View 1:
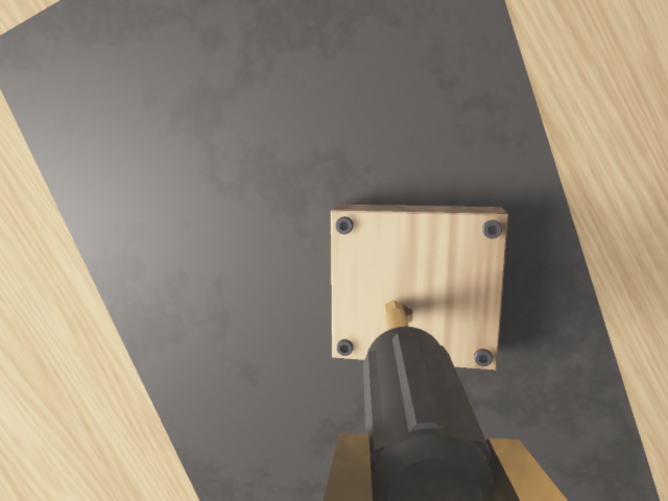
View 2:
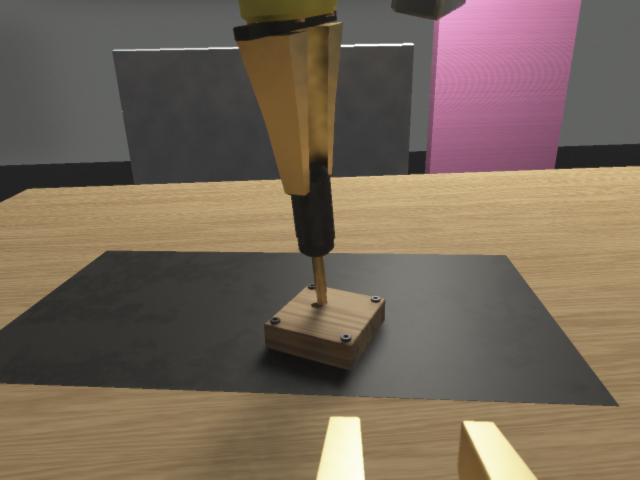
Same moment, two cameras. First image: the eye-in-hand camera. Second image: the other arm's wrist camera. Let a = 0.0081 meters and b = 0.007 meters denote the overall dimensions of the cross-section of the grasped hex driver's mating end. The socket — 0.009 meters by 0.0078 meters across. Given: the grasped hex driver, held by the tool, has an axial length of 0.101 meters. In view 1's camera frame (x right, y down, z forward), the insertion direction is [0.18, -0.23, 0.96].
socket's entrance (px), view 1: (402, 315)
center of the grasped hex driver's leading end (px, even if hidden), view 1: (393, 308)
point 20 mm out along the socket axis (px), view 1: (399, 335)
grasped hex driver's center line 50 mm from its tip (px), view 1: (406, 370)
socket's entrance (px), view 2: (316, 305)
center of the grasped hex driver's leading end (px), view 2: (322, 302)
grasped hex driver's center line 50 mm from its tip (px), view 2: (315, 240)
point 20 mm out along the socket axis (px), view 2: (316, 279)
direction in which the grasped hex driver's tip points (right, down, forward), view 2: [0.09, 0.88, 0.47]
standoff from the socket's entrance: 0.6 mm
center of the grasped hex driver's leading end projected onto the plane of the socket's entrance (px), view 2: (322, 303)
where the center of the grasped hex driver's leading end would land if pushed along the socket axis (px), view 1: (393, 308)

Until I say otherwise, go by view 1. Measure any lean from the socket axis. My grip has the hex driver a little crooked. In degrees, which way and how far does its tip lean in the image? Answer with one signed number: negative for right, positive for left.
8°

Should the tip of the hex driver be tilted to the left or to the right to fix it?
The tip should be tilted to the right.

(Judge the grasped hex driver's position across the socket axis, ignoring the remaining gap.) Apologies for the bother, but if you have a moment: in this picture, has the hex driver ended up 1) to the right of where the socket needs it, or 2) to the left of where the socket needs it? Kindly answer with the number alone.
2

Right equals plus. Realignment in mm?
4.0 mm

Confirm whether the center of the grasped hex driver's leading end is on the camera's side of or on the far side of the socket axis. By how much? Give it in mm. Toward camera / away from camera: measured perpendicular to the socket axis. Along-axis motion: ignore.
camera's side, 2.2 mm

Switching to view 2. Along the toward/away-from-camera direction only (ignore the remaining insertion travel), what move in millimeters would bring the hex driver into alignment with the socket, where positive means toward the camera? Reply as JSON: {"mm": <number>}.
{"mm": 2.1}

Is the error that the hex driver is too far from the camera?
Yes
